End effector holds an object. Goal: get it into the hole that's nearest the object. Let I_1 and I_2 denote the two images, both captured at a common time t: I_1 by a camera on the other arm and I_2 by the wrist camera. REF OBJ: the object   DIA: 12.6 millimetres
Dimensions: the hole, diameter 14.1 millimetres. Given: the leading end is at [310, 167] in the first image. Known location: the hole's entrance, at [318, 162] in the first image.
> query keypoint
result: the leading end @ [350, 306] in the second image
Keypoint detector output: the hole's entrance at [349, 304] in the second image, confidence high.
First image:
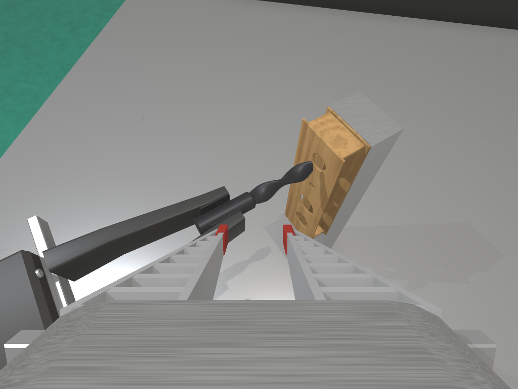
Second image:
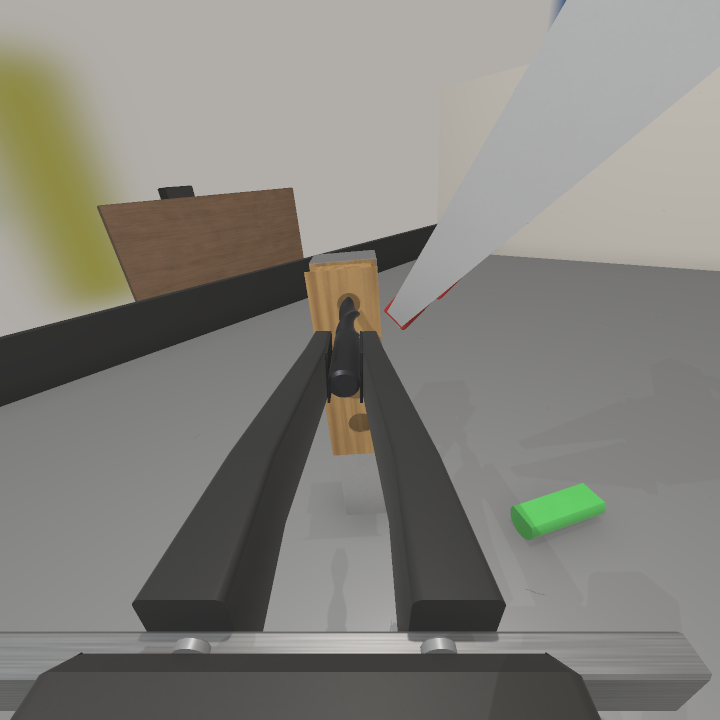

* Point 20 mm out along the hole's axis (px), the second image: [348, 315]
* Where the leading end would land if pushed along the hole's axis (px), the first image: [319, 162]
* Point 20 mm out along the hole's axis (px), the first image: [297, 174]
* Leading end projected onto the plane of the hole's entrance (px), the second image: [350, 301]
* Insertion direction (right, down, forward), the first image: [0.84, -0.46, 0.28]
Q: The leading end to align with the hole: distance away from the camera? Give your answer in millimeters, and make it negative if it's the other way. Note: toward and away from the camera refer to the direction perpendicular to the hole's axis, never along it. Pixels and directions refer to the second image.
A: 2.1
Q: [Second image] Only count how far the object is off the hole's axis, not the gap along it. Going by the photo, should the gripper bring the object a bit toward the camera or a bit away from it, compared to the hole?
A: A bit away from the camera, 2.1 mm.
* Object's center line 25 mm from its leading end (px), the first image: [282, 182]
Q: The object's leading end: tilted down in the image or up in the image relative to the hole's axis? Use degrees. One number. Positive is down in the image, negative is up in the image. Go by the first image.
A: 0
